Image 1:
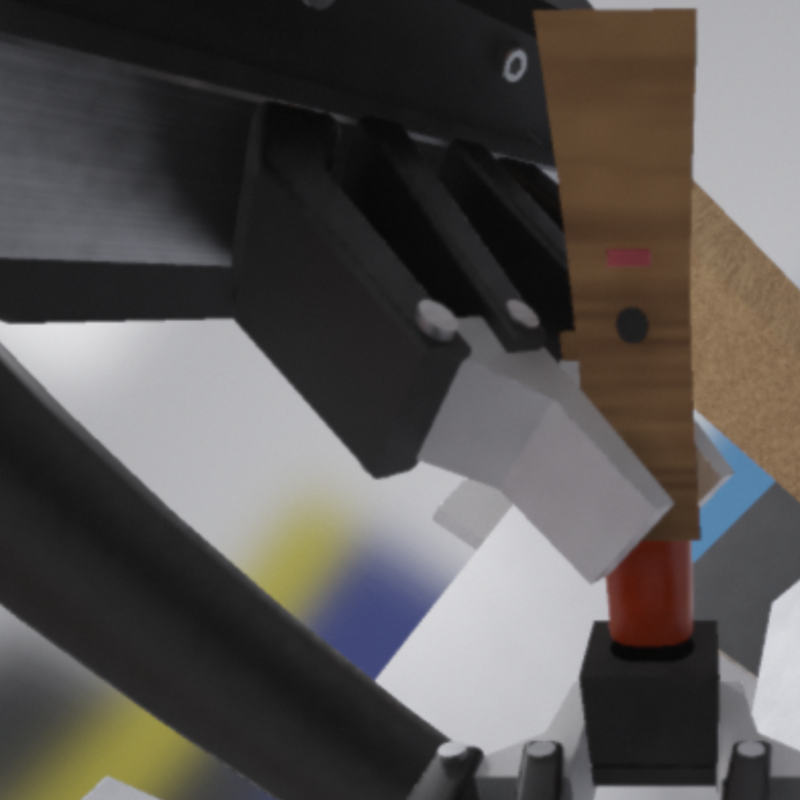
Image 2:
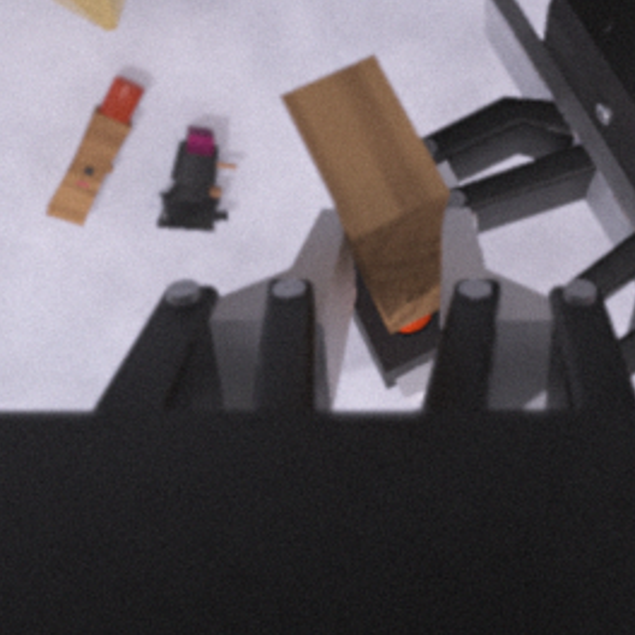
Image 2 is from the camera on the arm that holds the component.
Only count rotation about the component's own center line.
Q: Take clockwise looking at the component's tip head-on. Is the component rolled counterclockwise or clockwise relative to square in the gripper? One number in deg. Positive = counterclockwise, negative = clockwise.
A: -27
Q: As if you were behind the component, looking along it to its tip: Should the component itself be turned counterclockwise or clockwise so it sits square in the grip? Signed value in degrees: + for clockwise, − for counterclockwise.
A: 27
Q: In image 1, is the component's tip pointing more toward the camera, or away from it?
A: away
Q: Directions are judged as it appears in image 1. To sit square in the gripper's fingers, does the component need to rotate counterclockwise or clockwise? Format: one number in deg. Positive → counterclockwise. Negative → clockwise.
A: -27
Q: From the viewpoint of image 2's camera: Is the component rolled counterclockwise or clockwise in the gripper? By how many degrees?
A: 27° counterclockwise
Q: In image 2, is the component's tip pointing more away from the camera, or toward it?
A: away
